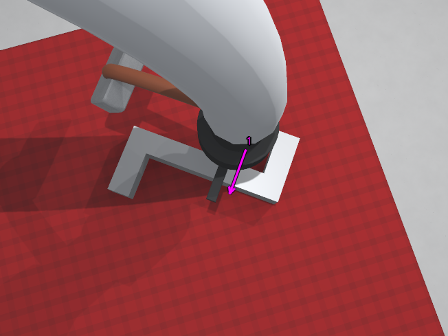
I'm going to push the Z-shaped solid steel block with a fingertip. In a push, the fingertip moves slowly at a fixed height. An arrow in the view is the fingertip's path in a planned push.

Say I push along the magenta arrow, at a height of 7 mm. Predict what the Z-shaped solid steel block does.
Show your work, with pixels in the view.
The push goes from (245, 150) to (229, 193).
In the view, it goes mostly down.
The center of mass is at (204, 165).
The push's line passes right of the center of mass.
Pushing down, right of the center of mass, turns it clockwise.
Answer: It slides, and turns clockwise by about 20° (seen from above).
